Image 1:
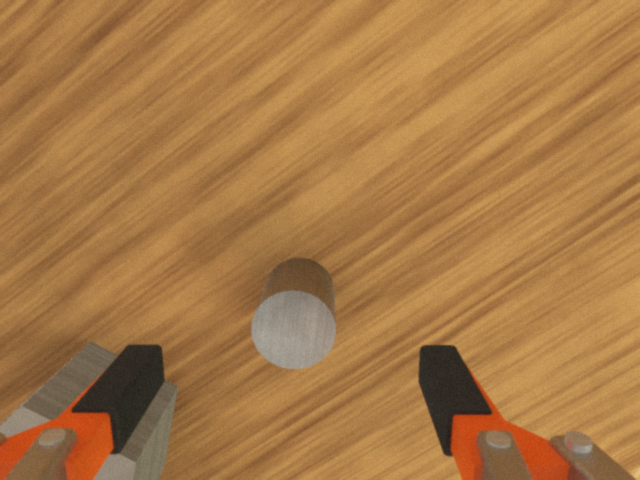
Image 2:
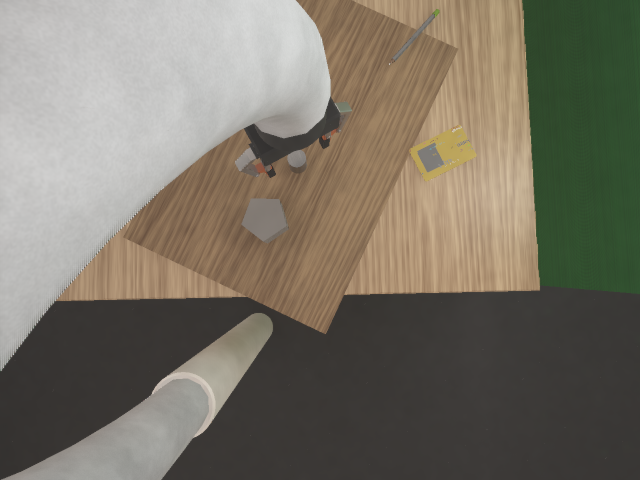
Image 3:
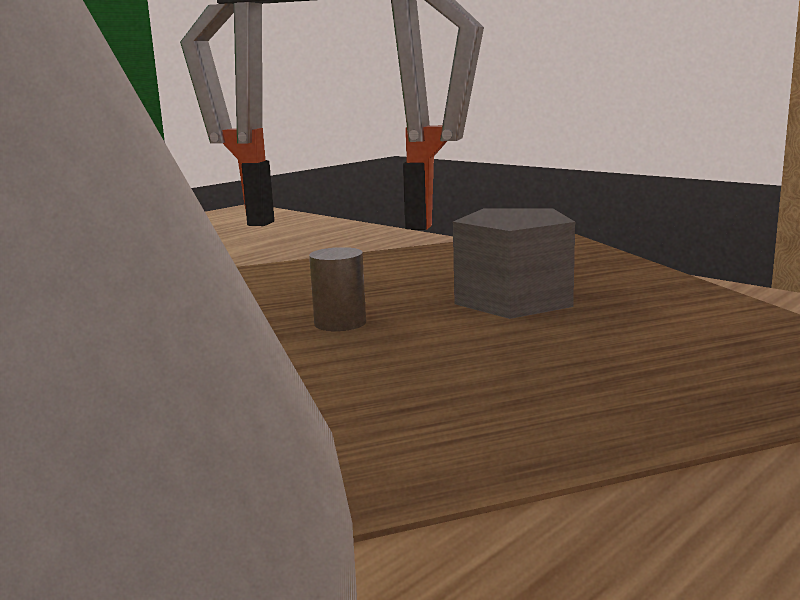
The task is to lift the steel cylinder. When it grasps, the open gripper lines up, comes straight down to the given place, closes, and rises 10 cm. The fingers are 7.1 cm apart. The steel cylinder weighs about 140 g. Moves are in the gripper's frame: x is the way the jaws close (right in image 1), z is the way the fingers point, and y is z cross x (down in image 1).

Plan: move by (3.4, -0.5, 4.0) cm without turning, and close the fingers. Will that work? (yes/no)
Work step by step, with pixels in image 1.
Open fingertips: (294, 296) and (495, 296)
Their height above the table: 0.8 cm
Way in: a finger hits the steel cylinder at (287, 341).
Answer: no
